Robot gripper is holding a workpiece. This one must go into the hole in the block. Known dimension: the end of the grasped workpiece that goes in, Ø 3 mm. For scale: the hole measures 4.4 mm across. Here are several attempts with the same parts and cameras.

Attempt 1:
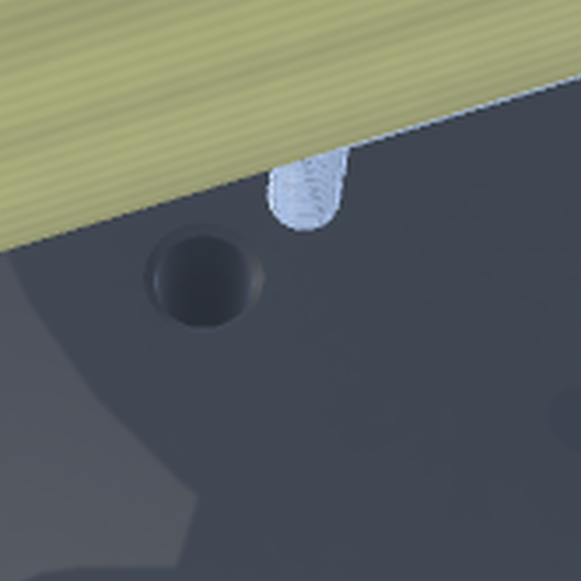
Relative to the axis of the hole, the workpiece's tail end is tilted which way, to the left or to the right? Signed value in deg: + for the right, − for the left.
0
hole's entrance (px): (203, 277)
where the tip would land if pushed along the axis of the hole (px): (294, 274)

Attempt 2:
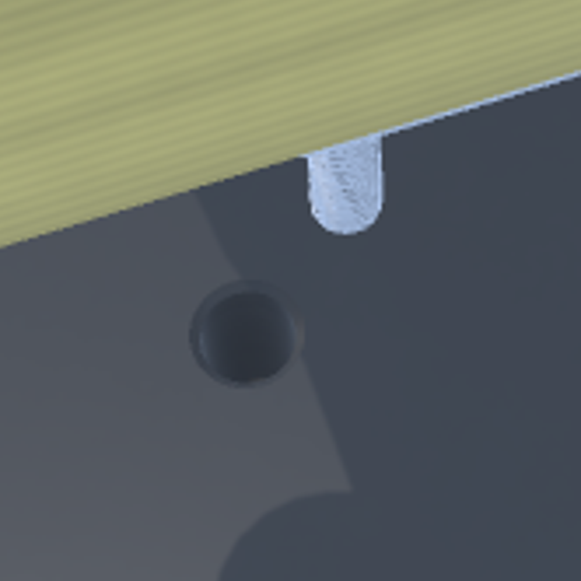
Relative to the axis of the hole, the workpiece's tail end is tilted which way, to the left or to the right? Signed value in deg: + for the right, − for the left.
-1
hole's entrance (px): (247, 333)
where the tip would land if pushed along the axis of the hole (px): (349, 296)

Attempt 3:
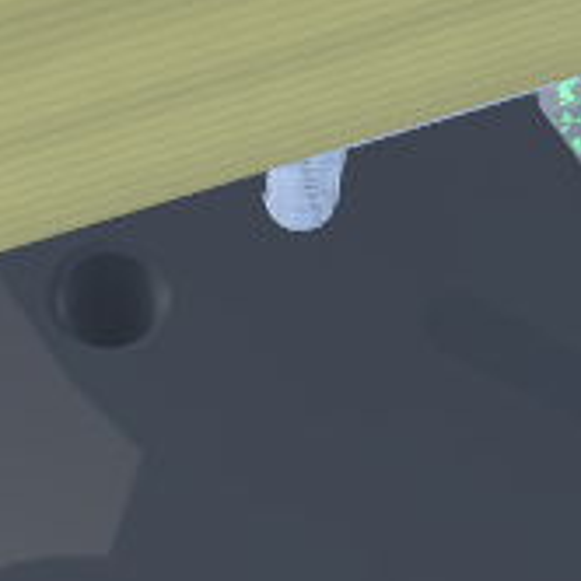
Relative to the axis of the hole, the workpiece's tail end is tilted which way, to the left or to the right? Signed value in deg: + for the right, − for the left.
0
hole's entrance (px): (108, 296)
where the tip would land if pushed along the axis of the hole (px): (294, 242)

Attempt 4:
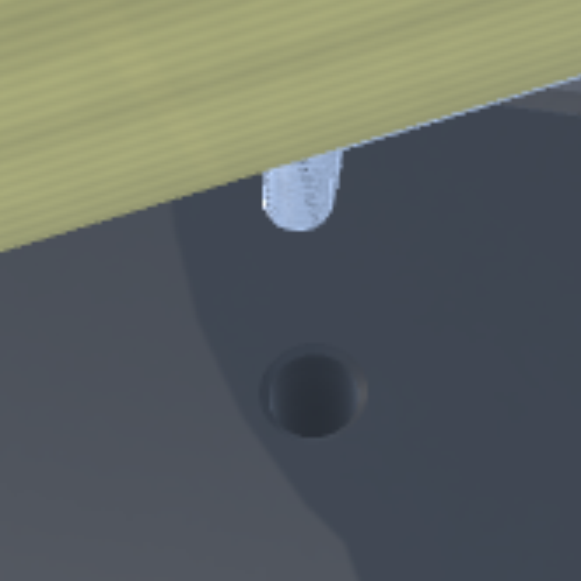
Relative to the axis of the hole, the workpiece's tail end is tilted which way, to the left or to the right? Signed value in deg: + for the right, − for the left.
6
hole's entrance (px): (313, 392)
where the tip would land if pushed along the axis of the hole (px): (308, 381)

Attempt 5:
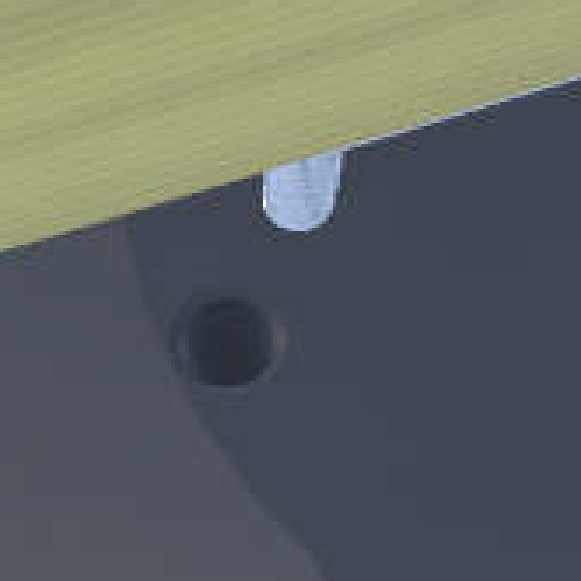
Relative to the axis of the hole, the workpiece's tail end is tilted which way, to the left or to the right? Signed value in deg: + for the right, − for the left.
6
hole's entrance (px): (227, 338)
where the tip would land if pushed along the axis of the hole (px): (302, 299)

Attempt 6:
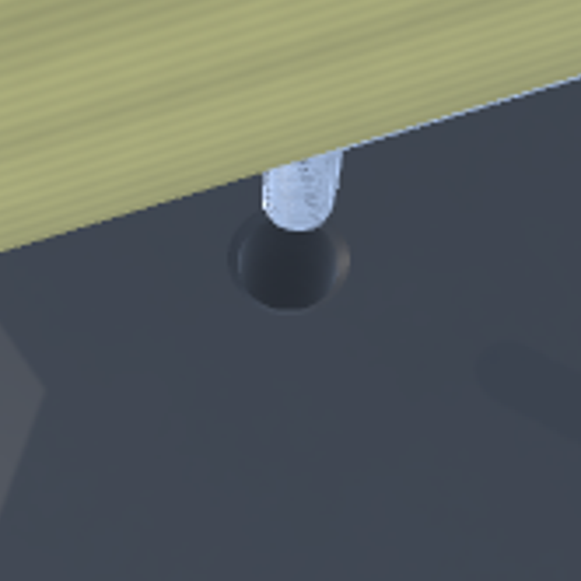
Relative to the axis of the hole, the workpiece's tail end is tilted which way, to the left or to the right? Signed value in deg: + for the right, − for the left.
0
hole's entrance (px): (288, 259)
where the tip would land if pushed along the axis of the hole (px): (288, 259)
